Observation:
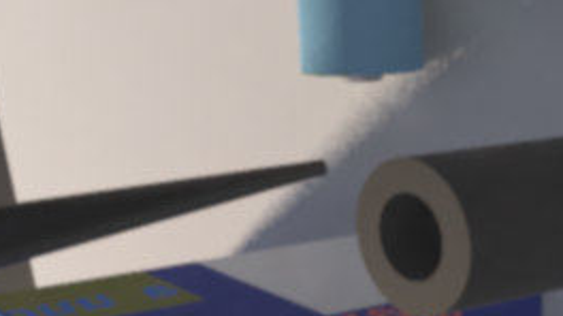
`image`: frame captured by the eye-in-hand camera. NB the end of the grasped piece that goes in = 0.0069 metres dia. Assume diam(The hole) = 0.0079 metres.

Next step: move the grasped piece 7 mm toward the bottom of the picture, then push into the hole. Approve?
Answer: No. Tilt the grasped piece's rear end 4° toward the top of the picture and 10° toward the viewer, pivoting on its tip. Then make that move, and push it straight in.
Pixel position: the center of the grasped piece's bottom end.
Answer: [323, 166]
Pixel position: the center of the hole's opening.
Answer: [409, 236]
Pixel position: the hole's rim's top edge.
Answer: [401, 192]
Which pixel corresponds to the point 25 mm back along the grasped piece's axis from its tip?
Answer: [49, 225]
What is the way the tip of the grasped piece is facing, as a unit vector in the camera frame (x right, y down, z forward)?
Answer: [0.94, -0.15, 0.30]
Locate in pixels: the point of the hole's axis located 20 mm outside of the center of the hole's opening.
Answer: [222, 268]
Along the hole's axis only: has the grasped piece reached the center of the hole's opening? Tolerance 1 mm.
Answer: No
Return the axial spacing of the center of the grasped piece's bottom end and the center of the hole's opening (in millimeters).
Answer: 8 mm
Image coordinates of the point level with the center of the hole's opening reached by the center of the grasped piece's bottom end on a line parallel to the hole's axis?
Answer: [393, 157]
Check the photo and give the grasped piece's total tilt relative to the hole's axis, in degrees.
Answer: 11°
